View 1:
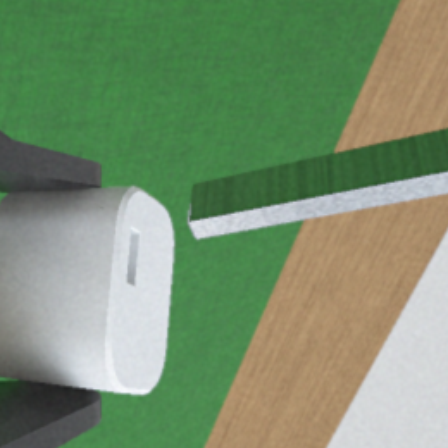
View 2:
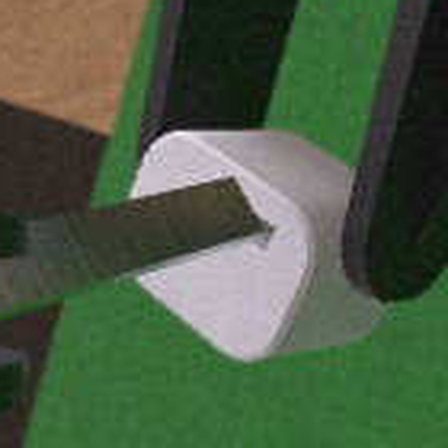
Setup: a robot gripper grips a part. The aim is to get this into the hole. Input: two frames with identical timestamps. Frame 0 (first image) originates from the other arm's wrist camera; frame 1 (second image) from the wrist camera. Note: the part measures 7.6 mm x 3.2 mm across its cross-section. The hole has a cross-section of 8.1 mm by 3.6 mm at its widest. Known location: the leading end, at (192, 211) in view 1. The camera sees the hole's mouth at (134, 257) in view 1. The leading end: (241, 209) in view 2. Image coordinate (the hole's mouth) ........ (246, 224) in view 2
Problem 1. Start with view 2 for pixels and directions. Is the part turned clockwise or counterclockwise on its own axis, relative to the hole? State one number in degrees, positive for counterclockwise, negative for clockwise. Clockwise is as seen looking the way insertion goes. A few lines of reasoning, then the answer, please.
Across its leading end, its midline runs from (225, 181) to (257, 237)
Matched to the hole, that would run from (215, 193) to (267, 225)
So it's rolled about 31° clockwise
Answer: -31
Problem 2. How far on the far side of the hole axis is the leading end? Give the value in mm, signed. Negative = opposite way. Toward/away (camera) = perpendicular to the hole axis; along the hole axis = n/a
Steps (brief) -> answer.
View 2: leading end at (241, 209), hole at (246, 224)
View 1: leading end at (192, 211), hole at (134, 257)
Let g be the gap along the axis, d the offset away from view 2's camera, and s the offset downward in view 2
s ≈ -1.9 mm
In view 2 it looks 0.4 mm out along the axis: 0.63 g + 0.78 d + 0.01 s = 0.4
In view 1 it looks 7.8 mm out along the axis: 0.92 g + 0.16 d + 0.35 s = 7.8
Solving: g = 10.6 mm, d = -8.0 mm
Answer: -8.0
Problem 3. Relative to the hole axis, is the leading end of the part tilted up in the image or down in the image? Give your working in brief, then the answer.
Leading end at (241, 209)
30 mm back along its center line: (95, 248)
If it were straight, that would be at (58, 223)
The difference has a component of 27.5 px down in the image
At about 9.59 px/mm, that's 27.5 / 9.59 = 2.9 mm
Its back end leans asin(2.9 / 30) = 6° that way, so its leading end points up in the image
Answer: Up
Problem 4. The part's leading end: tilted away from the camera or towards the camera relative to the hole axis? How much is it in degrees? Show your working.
If it were straight, the part would be seen about 39° from end-on
It's seen about 30° from end-on
Its back end leans 39 - 30 = 9° towards the camera, so its leading end points away from the camera
Answer: Away, 9 degrees
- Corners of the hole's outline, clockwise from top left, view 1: (131, 228), (140, 233), (136, 285), (126, 281)
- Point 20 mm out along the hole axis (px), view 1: (271, 259)
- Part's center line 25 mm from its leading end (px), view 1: (395, 170)
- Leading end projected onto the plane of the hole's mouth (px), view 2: (295, 205)
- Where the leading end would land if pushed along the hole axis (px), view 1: (121, 212)
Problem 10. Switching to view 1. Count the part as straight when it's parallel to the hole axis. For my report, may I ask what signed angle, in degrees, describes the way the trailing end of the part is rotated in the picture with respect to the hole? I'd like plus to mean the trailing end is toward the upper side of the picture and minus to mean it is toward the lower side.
+10°
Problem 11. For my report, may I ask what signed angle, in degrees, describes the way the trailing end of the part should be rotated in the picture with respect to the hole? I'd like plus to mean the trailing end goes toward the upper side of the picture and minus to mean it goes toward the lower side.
-10°
